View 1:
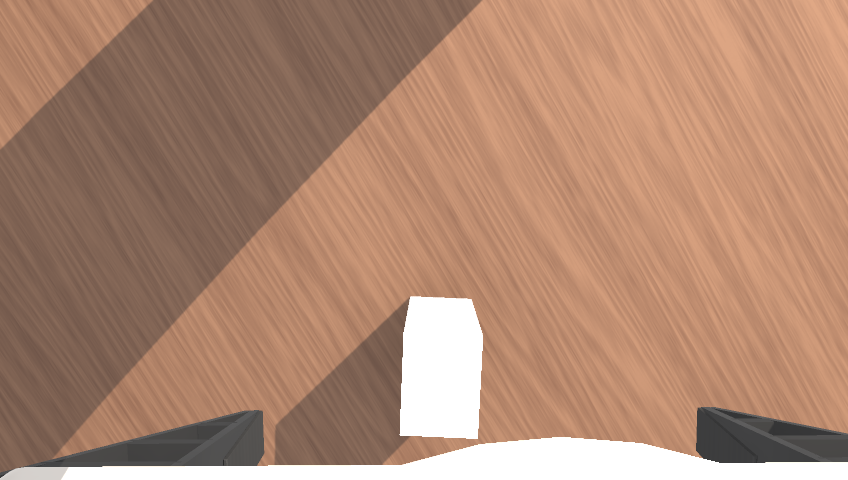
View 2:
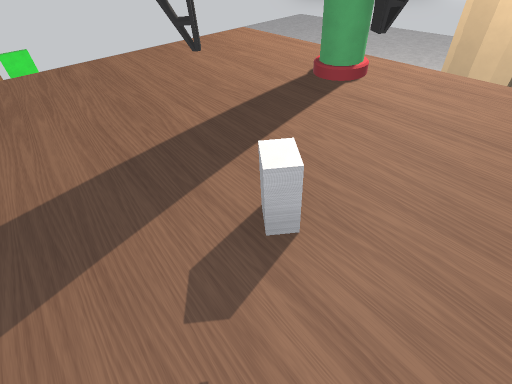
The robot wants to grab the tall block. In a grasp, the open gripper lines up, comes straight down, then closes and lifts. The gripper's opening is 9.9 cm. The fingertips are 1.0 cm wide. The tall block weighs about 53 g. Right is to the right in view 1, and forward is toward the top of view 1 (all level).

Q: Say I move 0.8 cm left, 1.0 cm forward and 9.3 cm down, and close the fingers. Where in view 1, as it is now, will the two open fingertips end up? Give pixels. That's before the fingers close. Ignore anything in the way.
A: [307, 306] and [573, 304]

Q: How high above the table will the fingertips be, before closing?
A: 3.7 cm

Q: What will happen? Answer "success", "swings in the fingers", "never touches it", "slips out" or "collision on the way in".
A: success
